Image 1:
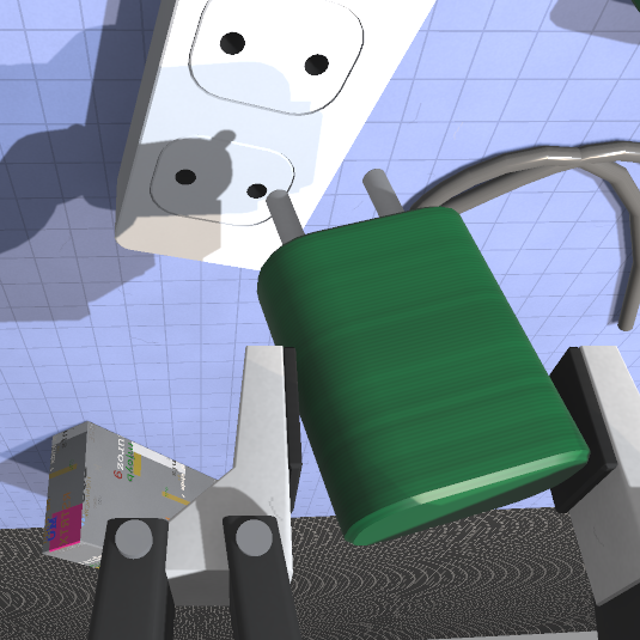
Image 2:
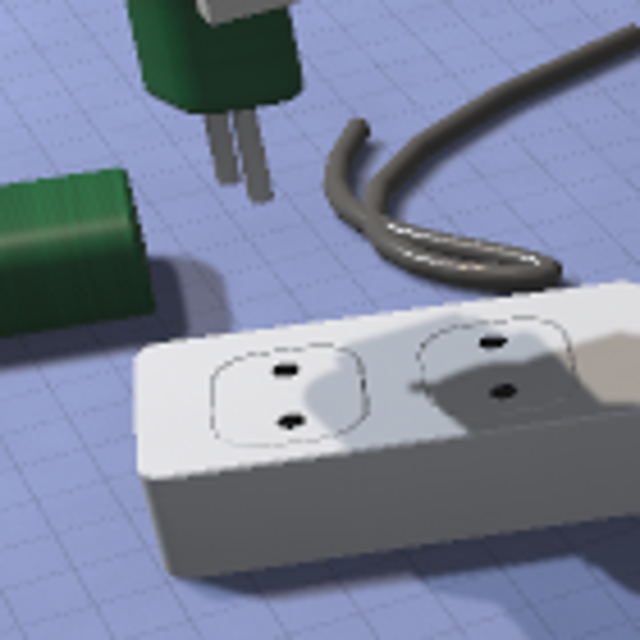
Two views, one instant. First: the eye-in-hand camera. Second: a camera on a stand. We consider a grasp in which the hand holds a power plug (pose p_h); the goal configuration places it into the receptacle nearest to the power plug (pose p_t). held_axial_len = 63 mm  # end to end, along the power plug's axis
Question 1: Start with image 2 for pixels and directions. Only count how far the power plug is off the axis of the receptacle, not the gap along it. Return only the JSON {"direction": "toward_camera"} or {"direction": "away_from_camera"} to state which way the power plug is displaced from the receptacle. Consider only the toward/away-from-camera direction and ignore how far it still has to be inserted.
{"direction": "away_from_camera"}

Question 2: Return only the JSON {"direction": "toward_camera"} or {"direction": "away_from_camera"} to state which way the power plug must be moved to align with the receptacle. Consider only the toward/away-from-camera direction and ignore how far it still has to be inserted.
{"direction": "toward_camera"}

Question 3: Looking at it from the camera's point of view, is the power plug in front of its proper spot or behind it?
behind

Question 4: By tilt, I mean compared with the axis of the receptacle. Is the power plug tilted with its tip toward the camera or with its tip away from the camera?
It's tilted 14° with its tip toward the camera.

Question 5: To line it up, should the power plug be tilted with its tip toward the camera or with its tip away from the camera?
Tilt it 14° with its tip away from the camera.

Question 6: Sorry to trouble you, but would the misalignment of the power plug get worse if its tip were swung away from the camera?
No
